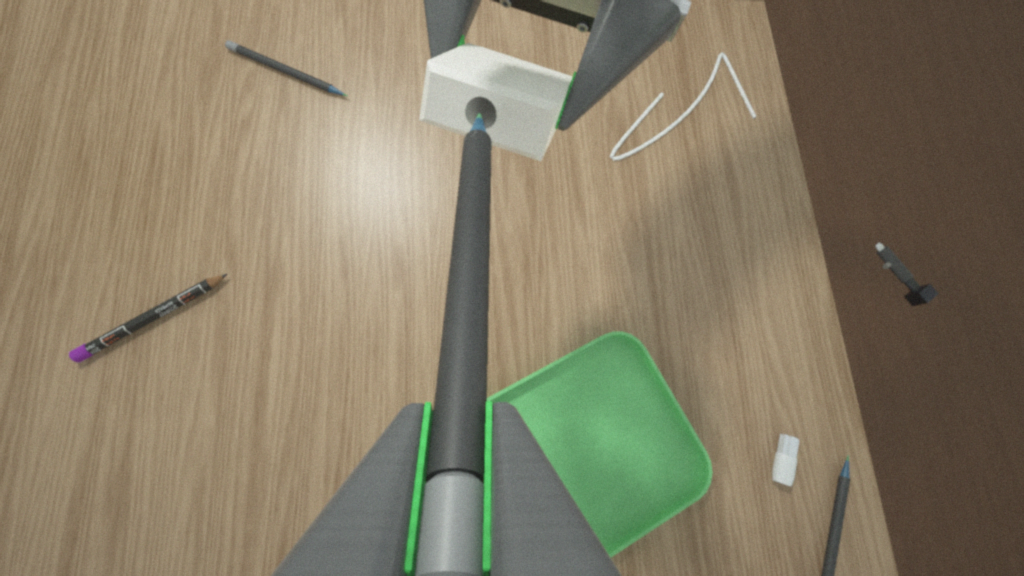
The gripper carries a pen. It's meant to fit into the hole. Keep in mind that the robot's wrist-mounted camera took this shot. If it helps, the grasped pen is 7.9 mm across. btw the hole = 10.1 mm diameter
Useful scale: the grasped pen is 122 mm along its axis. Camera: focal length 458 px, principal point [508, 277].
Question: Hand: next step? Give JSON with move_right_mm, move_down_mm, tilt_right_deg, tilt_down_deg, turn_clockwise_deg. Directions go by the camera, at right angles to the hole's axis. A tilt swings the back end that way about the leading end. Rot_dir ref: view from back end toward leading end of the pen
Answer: {"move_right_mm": 0.1, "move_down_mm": 0.0, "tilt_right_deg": -13, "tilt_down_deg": -10, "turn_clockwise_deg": 0}
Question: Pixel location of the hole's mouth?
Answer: [480, 113]
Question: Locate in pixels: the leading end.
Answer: [479, 114]
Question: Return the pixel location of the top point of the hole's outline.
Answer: [480, 96]
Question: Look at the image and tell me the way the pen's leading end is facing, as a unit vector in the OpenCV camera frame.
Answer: [-0.02, -0.69, 0.72]
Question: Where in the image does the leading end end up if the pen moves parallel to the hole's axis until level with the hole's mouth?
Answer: [480, 113]
